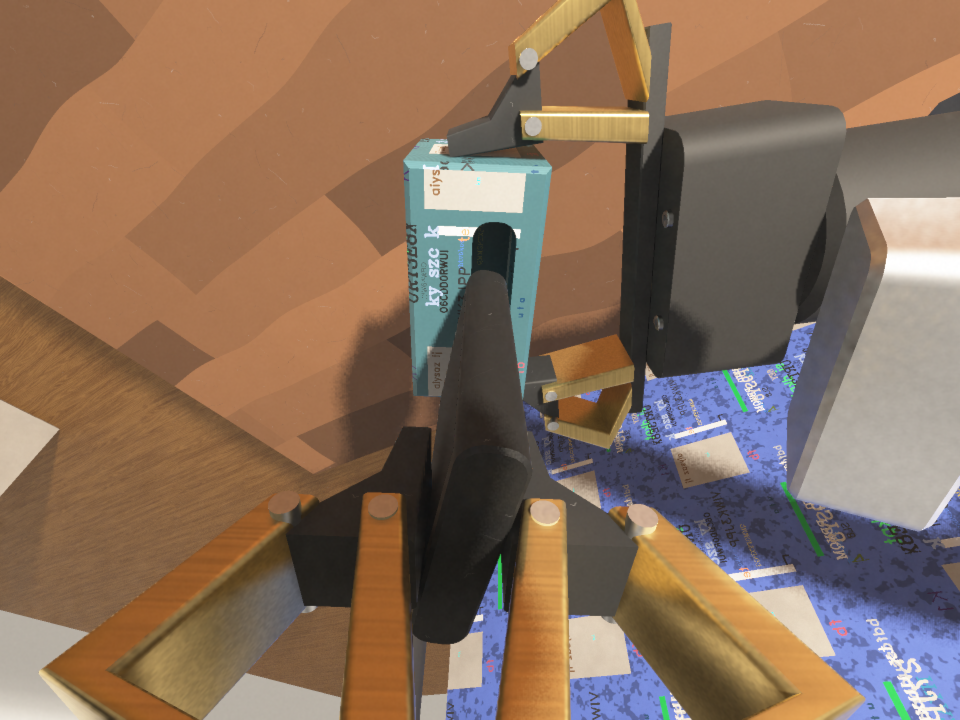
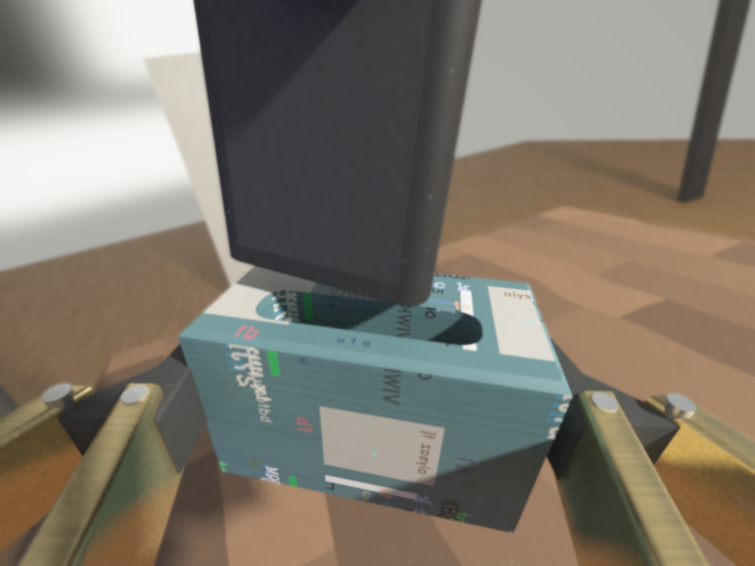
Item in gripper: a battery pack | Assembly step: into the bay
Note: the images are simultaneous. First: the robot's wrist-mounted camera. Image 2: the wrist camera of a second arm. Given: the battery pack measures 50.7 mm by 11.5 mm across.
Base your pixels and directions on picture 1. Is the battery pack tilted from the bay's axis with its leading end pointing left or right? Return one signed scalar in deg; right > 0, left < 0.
0.6

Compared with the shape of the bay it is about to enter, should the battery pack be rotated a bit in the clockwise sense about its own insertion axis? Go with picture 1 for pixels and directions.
No

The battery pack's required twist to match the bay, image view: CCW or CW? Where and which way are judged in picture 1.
CCW

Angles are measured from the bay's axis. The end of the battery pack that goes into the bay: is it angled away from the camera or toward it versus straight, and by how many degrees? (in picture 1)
Away from the camera, 2.8°

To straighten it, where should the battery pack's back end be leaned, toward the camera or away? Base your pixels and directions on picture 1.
It should be leaned away from the camera.

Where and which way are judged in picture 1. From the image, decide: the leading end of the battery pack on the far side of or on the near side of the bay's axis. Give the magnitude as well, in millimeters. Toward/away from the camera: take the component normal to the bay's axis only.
far side, 11 mm

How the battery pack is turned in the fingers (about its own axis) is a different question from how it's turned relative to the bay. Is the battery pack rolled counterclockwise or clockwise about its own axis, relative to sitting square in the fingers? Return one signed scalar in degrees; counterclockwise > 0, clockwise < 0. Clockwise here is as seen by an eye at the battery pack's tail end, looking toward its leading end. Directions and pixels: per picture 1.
-10.5
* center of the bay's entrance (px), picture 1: x=490, y=305
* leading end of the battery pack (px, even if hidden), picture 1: x=471, y=346
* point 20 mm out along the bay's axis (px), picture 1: x=492, y=337
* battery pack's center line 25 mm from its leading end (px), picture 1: x=469, y=391
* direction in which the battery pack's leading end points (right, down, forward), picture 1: [0.01, -0.50, 0.87]
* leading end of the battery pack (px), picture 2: x=325, y=272
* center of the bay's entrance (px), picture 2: x=365, y=314
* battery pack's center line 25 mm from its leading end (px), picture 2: x=325, y=164
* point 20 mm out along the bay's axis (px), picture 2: x=366, y=232
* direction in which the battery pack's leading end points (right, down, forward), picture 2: [-0.07, 0.87, 0.49]
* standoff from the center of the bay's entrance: 7 mm
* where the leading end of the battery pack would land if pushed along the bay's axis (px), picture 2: x=326, y=296
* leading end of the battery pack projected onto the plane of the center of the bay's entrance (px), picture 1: x=471, y=335

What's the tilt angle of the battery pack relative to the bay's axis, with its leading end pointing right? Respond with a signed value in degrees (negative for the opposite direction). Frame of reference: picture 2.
-2.8
